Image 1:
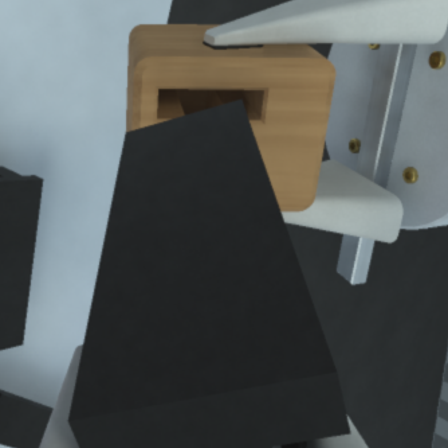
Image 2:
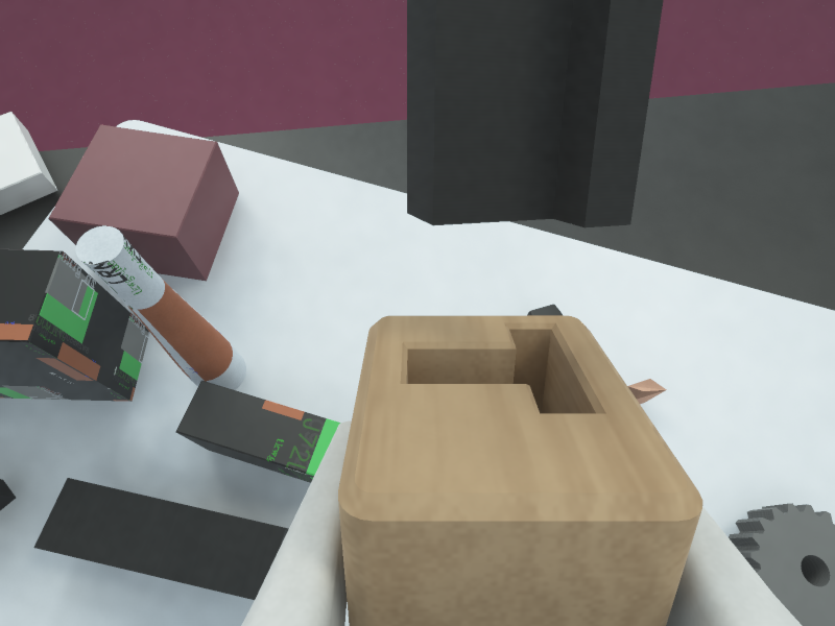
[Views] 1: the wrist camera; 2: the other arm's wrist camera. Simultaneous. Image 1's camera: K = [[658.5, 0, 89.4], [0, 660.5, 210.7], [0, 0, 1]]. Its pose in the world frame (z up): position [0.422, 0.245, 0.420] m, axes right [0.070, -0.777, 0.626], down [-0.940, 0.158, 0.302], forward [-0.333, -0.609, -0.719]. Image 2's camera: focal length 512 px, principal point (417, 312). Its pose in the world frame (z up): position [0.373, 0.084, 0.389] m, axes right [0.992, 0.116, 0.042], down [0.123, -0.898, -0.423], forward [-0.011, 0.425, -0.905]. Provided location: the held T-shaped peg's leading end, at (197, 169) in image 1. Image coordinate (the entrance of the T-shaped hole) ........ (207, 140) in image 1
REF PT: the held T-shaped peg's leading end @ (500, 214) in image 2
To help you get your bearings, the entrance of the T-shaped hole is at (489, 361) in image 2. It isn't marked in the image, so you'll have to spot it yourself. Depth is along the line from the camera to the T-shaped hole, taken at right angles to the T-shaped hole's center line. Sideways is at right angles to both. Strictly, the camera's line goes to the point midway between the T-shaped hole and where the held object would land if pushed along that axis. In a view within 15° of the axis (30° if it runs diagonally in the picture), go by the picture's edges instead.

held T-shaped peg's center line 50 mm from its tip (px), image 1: (208, 285)
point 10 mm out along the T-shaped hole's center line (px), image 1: (212, 154)
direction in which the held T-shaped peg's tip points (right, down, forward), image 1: [0.11, -0.42, 0.90]
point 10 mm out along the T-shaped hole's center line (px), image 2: (493, 304)
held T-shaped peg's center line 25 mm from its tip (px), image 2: (511, 30)
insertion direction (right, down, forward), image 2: [0.00, 0.91, 0.42]
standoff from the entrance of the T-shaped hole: 22.7 mm
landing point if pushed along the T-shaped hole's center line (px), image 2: (491, 345)
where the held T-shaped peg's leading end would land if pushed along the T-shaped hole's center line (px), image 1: (186, 136)
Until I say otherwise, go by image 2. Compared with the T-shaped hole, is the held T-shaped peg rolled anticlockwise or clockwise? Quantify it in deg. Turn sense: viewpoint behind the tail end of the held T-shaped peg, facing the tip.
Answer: anticlockwise, 19°
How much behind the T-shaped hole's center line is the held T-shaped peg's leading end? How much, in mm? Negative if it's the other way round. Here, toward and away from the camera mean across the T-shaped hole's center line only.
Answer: 5.5
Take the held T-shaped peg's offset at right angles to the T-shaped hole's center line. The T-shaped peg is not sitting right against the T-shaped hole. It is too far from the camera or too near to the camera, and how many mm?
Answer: Too far from the camera, by 5.5 mm.
